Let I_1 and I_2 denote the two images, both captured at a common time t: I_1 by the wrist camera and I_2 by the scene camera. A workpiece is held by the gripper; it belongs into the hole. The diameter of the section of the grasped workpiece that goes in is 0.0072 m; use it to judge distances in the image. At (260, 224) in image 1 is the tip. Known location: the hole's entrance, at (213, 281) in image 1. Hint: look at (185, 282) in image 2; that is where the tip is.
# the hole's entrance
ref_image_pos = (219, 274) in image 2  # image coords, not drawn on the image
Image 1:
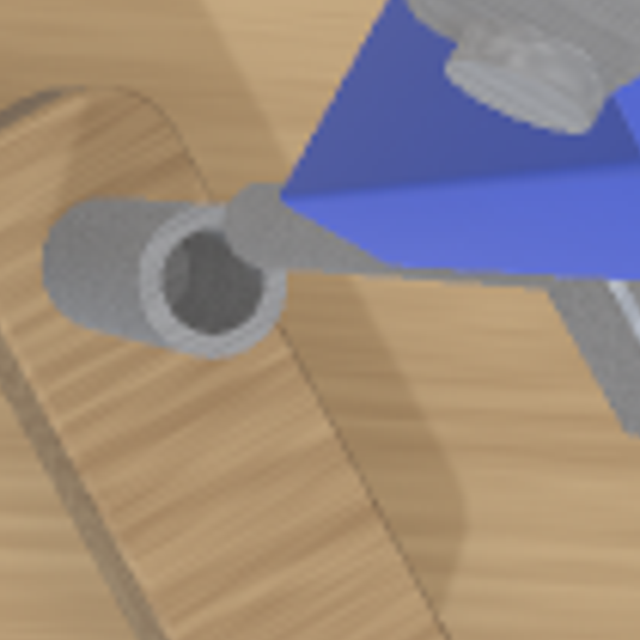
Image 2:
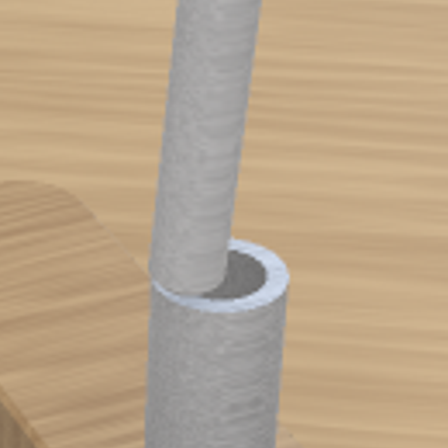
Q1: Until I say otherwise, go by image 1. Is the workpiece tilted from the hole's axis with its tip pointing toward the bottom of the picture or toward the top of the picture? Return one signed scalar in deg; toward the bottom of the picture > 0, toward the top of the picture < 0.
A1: 1
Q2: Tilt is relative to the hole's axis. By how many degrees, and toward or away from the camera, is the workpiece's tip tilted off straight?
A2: 4 degrees, away from the camera.
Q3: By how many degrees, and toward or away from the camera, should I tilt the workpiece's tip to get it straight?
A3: 4 degrees, toward the camera.
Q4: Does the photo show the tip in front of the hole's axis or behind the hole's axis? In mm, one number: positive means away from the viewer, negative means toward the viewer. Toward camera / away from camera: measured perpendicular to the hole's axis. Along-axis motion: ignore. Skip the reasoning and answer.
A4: 2.6
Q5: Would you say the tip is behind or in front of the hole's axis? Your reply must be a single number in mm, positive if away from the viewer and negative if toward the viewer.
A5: 2.6
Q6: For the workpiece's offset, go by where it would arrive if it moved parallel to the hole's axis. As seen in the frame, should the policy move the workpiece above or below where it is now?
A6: Below
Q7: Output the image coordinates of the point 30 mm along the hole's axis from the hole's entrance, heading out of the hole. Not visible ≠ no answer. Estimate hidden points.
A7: (399, 310)
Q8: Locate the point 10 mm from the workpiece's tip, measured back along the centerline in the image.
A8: (310, 225)
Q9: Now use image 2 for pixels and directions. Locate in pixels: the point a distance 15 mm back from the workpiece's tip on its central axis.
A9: (202, 141)
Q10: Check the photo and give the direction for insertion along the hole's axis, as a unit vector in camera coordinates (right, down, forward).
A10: [0.01, 0.75, 0.66]
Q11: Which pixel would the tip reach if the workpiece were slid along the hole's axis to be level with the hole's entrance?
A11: (184, 300)
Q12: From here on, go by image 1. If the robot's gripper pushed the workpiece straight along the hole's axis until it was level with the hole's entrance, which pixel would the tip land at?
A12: (249, 224)
